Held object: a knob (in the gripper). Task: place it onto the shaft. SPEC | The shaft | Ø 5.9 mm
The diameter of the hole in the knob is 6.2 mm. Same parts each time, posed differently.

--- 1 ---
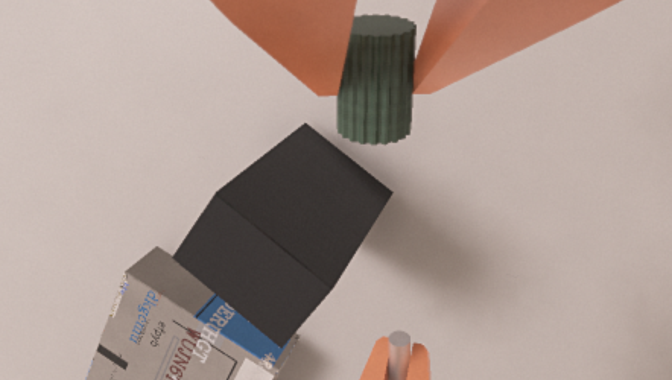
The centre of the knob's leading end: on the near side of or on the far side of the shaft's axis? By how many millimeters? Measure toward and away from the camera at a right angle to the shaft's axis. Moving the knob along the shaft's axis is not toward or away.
2.0 mm to the near side
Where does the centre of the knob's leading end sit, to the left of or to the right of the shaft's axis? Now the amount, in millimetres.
5.9 mm left
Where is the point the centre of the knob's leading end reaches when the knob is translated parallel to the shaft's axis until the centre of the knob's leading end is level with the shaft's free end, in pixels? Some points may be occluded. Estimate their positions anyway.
(377, 343)
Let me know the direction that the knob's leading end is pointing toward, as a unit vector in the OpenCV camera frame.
[0.00, 0.90, 0.44]

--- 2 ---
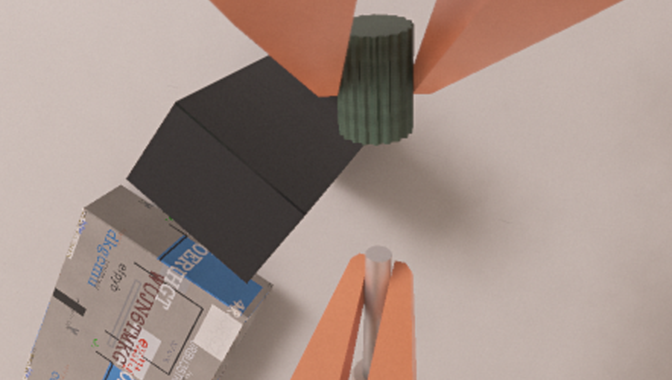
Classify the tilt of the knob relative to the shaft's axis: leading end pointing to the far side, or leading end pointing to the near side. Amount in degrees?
1 deg to the near side
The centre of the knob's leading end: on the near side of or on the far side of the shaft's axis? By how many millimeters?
11.8 mm to the far side
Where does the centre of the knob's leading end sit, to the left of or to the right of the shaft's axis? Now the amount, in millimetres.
1.4 mm left
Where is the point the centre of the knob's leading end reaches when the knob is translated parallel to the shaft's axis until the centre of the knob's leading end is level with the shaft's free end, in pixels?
(373, 222)
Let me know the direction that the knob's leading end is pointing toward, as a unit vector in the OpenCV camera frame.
[0.05, 0.89, 0.44]
